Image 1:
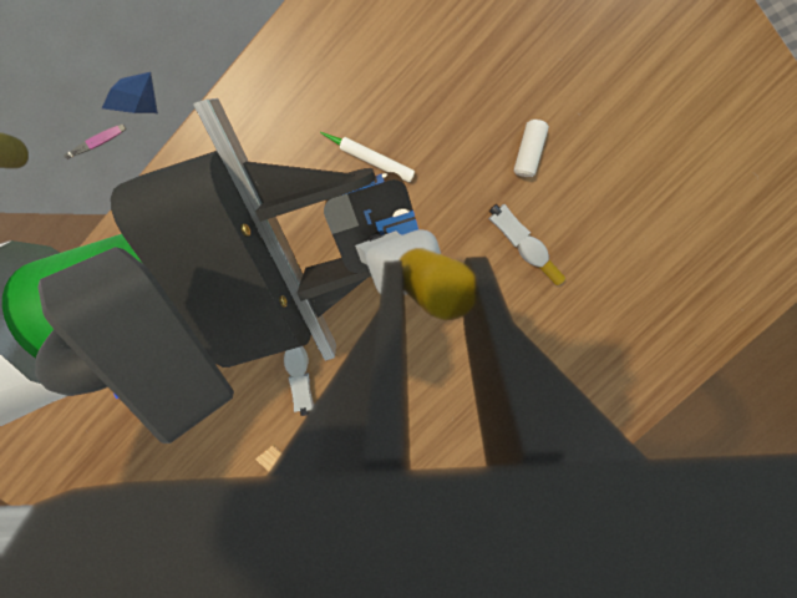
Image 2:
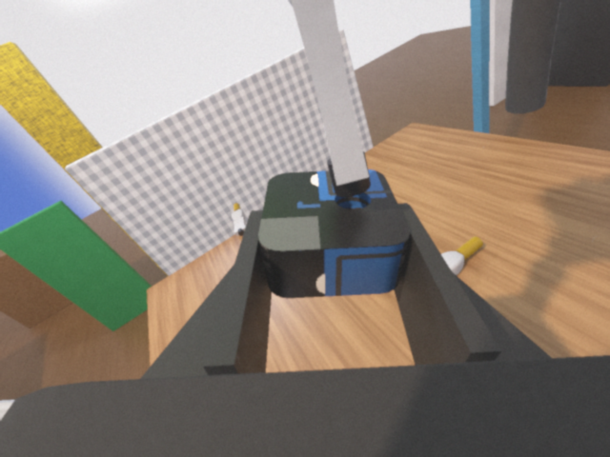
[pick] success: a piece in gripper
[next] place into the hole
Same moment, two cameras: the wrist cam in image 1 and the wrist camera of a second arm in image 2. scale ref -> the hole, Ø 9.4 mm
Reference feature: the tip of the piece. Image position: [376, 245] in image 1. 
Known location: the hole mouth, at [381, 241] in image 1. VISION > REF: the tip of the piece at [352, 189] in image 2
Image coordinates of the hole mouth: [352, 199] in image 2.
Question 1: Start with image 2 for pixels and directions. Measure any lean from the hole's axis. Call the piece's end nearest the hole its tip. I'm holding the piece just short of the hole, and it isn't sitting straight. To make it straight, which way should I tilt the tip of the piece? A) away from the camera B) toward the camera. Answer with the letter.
A
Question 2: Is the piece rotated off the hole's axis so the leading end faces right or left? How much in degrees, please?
15 deg right
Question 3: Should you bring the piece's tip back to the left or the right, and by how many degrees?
The left, 15°
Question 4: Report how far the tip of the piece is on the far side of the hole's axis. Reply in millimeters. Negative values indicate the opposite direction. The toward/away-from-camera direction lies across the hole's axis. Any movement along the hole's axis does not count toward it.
-2.1
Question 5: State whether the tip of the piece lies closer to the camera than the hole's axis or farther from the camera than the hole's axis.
Closer
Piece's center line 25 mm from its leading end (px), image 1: [387, 251]
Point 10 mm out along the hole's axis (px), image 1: [382, 249]
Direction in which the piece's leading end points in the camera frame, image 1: [-0.23, -0.23, 0.95]
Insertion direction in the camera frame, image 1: [-0.12, -0.49, 0.87]
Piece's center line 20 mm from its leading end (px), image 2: [333, 105]
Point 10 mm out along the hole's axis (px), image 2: [354, 164]
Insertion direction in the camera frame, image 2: [0.04, 0.78, 0.62]
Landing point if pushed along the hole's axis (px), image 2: [351, 203]
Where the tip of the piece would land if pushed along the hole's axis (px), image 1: [376, 241]
